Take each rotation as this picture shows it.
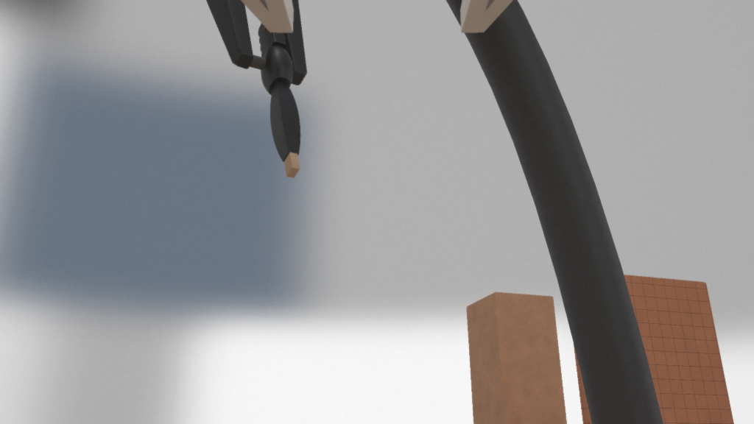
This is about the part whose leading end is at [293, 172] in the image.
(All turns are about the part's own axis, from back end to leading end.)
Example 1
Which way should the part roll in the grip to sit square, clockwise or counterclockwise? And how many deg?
Clockwise, 4°
